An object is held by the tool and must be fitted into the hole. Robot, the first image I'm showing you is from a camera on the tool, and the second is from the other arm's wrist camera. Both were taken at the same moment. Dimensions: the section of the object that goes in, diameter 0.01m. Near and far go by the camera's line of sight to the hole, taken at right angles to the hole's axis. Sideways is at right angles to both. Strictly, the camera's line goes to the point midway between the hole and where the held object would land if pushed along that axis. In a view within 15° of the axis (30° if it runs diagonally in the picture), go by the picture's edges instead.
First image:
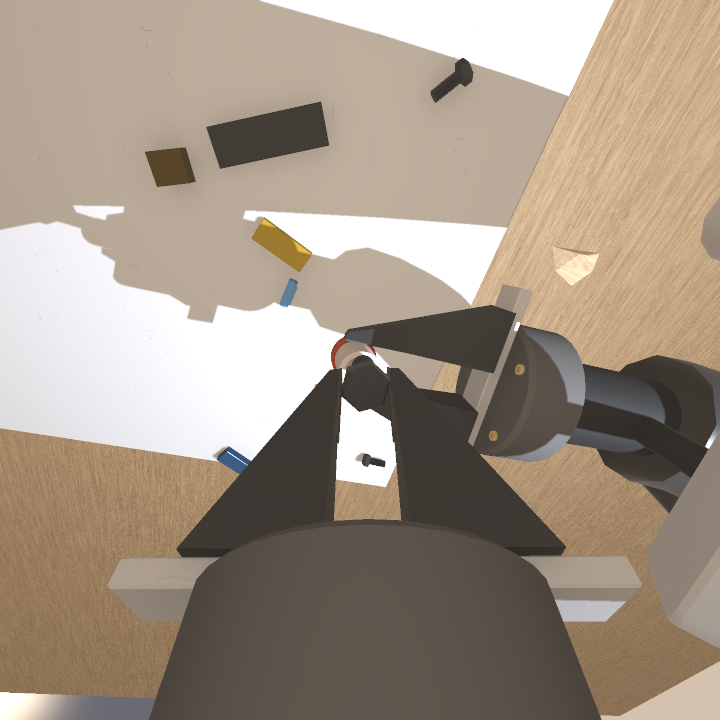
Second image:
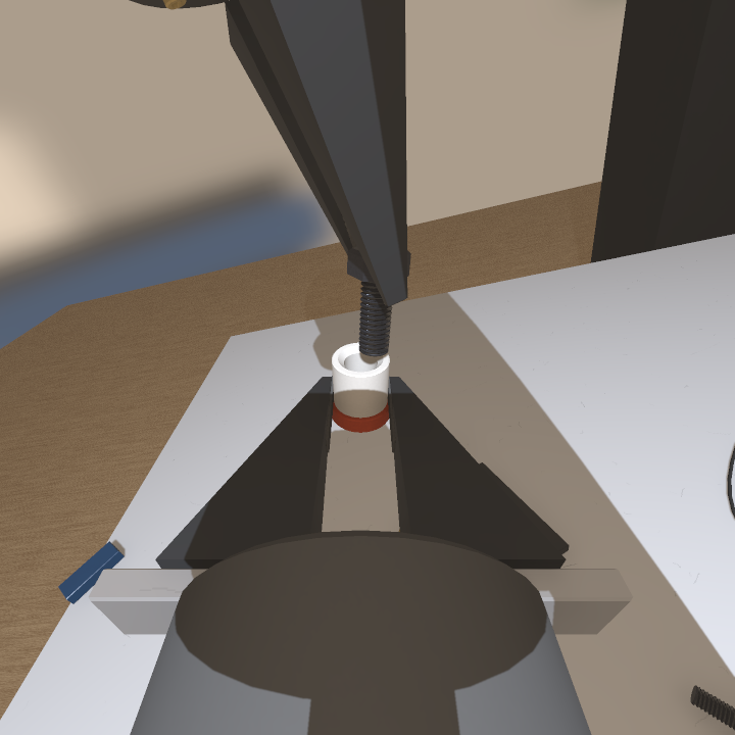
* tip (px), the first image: (363, 365)
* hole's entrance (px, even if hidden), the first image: (360, 372)
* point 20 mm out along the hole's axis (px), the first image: (368, 390)
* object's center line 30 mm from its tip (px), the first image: (365, 388)
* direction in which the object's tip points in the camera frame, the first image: [0.00, -0.27, 0.96]
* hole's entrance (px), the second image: (360, 358)
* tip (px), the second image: (373, 350)
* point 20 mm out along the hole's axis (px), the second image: (360, 302)
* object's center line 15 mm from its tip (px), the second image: (376, 305)
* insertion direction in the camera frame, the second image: [0.00, 0.78, 0.62]
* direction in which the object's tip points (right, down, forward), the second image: [-0.04, 0.87, 0.49]
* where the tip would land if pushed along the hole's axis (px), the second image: (373, 357)
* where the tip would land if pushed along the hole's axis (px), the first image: (362, 363)
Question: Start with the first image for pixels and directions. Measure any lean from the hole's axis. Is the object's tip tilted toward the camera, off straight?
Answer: No.
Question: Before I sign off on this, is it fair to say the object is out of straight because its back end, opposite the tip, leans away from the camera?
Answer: No
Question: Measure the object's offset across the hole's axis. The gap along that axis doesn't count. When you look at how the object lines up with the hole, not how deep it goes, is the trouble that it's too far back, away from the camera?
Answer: No
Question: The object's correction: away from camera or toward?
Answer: Away from the camera.
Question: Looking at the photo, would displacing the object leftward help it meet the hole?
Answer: Yes
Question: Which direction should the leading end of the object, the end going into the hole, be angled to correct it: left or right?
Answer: left
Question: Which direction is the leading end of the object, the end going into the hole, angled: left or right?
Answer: right
